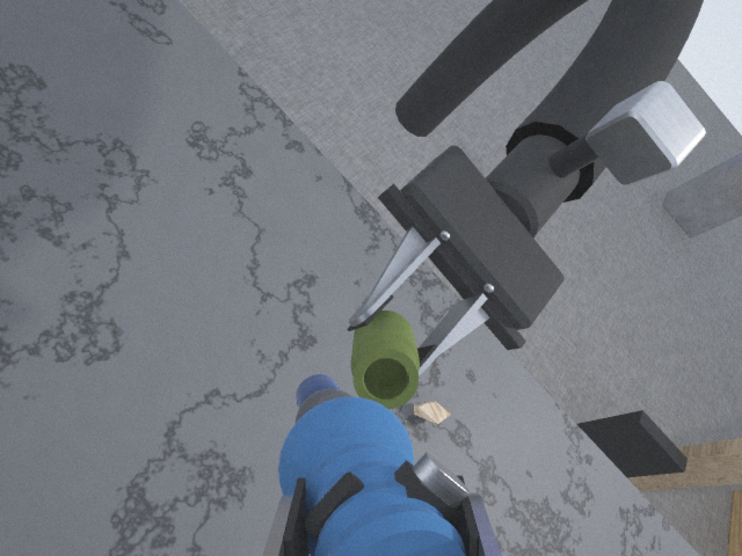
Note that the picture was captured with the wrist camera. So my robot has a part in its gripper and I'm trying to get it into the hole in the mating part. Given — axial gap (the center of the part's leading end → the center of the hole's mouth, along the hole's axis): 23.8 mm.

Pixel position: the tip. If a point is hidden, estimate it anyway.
(317, 394)
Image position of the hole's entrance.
(385, 379)
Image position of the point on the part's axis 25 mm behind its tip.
(332, 430)
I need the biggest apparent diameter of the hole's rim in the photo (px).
44
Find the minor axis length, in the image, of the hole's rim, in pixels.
41
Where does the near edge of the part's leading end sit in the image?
(318, 374)
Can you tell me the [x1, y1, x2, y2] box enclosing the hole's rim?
[364, 359, 407, 399]
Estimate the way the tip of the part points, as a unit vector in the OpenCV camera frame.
[-0.28, -0.22, 0.94]
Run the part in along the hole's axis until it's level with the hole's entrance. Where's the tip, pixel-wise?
(323, 366)
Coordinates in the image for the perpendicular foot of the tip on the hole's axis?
(387, 409)
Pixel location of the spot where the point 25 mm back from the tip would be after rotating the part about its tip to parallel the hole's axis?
(308, 432)
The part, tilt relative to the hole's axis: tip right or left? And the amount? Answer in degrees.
16° left
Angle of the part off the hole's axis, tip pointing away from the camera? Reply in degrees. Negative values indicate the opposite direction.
2
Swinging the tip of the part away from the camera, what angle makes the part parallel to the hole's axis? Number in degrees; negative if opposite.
-2
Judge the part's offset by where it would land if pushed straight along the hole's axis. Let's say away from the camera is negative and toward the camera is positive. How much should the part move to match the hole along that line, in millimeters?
-3.4 mm
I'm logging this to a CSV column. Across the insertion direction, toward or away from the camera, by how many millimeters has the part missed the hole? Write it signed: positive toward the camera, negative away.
3.4
